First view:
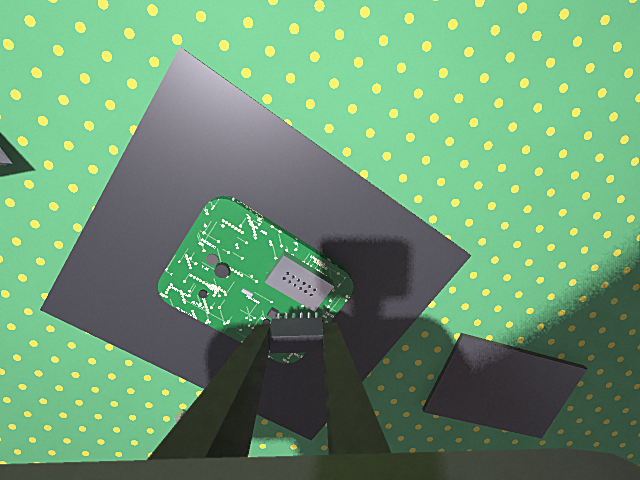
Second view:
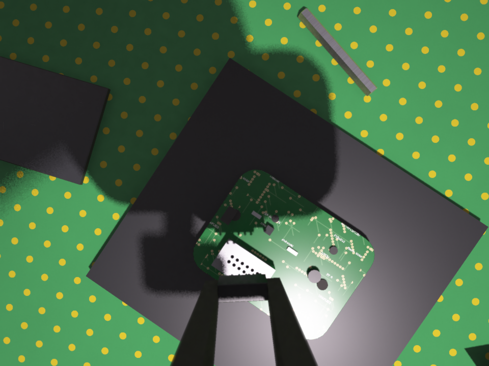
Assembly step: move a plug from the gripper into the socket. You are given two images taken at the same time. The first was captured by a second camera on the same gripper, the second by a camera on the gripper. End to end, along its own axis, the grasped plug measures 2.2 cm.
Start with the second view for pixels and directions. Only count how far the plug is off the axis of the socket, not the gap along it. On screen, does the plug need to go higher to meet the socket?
No
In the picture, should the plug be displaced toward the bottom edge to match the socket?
Yes
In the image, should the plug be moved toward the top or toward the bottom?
Bottom
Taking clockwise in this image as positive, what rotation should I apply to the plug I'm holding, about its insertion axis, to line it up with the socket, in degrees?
+36.1°
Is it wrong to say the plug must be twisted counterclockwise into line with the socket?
Yes
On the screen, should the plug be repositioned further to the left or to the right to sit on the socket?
It should be repositioned further to the left.
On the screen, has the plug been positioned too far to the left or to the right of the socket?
It has been positioned too far to the right.
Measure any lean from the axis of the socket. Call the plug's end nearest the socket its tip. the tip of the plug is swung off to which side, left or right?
left
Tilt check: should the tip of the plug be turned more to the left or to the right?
right
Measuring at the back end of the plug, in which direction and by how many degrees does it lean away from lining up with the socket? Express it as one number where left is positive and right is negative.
-2.8°
